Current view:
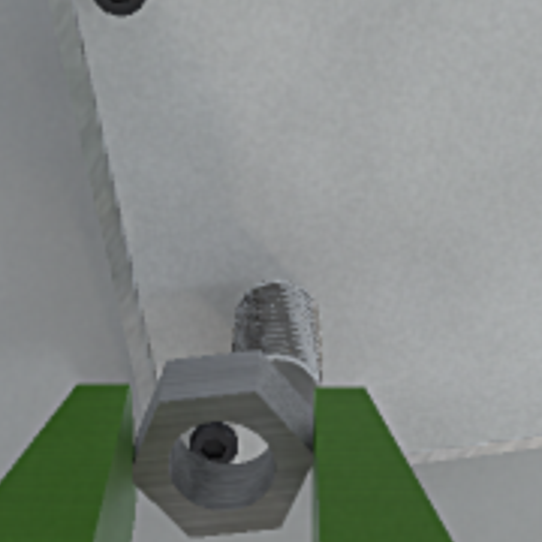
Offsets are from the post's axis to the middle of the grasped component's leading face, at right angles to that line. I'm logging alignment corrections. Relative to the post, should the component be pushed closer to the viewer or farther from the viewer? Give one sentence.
It should be pushed closer to the viewer.
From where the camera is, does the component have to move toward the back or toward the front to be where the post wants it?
front
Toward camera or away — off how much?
1.3 mm away from the camera.
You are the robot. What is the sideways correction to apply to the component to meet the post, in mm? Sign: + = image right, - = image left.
+4.9 mm
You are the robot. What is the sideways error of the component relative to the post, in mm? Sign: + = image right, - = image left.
-4.9 mm
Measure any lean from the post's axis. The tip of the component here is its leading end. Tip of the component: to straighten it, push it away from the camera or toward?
Away
